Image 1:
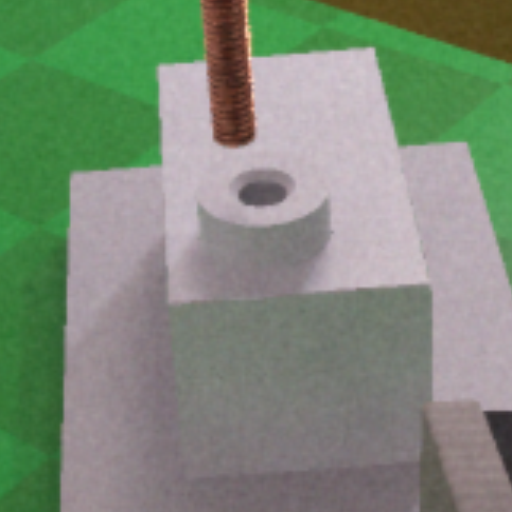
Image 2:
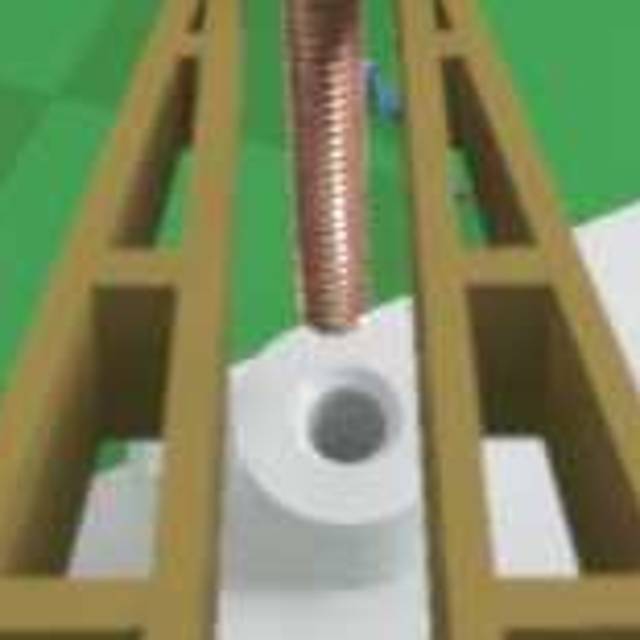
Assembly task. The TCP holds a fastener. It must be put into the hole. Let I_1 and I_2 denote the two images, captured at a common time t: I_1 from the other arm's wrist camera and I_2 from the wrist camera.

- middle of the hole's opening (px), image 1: (262, 187)
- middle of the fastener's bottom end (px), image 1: (234, 136)
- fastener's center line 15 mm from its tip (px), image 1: (228, 65)
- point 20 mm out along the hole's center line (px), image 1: (256, 93)
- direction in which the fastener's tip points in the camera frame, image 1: [0.10, 0.84, 0.54]
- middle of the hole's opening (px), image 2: (346, 414)
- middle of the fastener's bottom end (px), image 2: (333, 307)
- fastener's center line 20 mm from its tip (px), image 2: (328, 165)
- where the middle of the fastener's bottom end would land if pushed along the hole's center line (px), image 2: (334, 380)
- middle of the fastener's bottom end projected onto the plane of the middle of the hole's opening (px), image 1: (238, 187)
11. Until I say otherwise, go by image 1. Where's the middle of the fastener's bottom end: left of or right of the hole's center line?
left
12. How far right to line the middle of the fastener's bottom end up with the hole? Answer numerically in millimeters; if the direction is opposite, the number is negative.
4.3
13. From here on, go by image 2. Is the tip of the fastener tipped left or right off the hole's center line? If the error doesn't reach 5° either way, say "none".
none
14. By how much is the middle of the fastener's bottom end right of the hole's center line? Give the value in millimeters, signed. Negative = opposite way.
-1.4
